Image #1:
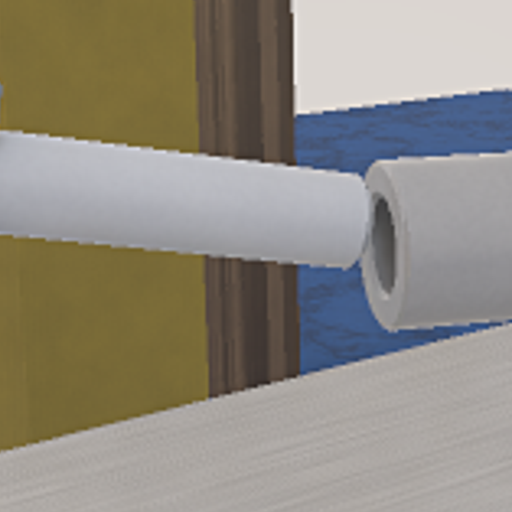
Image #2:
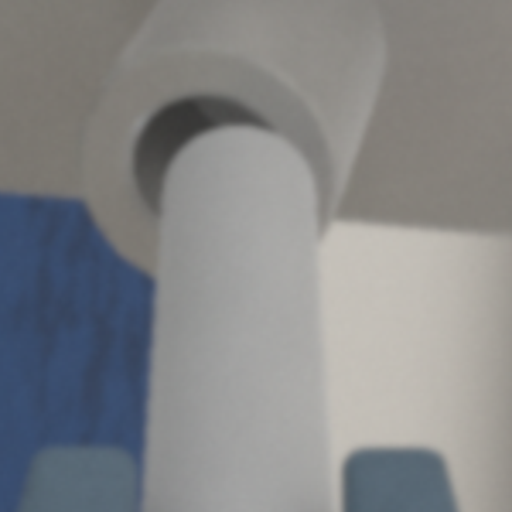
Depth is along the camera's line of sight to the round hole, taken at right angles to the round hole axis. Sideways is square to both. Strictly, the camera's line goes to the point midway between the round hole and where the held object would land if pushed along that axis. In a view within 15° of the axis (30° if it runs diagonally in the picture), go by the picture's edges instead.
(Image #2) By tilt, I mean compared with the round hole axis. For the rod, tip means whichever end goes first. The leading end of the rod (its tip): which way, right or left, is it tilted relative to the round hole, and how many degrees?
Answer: Left, 12°

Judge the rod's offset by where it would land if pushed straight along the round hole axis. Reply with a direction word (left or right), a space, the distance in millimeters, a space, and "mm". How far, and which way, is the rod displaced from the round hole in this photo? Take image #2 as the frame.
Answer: right 2 mm

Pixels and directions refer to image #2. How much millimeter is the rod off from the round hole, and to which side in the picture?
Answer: 2 mm to the right

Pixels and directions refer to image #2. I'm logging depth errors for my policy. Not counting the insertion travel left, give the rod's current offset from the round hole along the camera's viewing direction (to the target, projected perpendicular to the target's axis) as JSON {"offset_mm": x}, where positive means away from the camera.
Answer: {"offset_mm": -1}

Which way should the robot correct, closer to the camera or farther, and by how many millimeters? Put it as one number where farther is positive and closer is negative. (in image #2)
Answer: +1 mm
